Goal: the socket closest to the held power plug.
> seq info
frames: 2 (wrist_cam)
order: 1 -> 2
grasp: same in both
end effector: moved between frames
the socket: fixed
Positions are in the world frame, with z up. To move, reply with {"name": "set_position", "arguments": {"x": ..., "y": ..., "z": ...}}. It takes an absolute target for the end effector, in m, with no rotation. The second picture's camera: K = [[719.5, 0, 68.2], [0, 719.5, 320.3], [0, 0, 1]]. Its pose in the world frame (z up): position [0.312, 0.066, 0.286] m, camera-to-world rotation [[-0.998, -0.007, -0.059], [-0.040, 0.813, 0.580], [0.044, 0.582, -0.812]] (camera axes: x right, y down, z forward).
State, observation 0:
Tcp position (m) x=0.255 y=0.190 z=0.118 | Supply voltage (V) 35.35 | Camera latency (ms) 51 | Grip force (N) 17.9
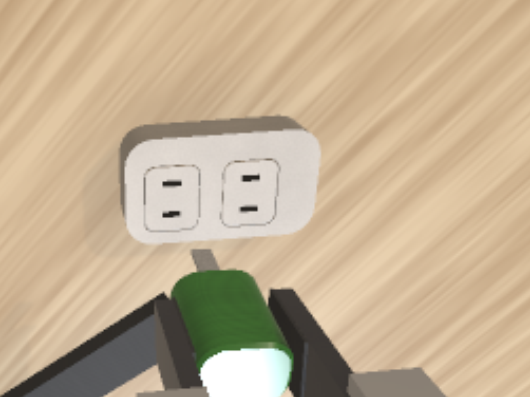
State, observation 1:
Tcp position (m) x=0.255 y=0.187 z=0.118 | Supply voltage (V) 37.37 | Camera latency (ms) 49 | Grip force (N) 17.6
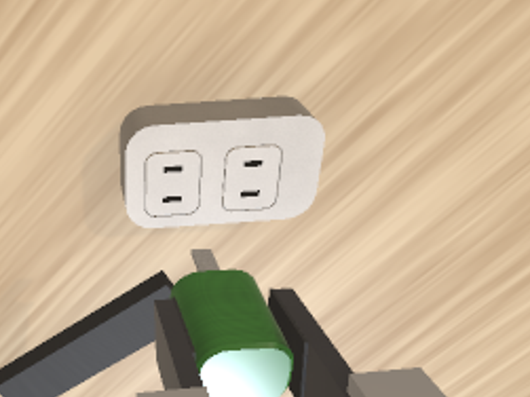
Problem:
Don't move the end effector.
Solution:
{"name": "set_position", "arguments": {"x": 0.255, "y": 0.187, "z": 0.118}}
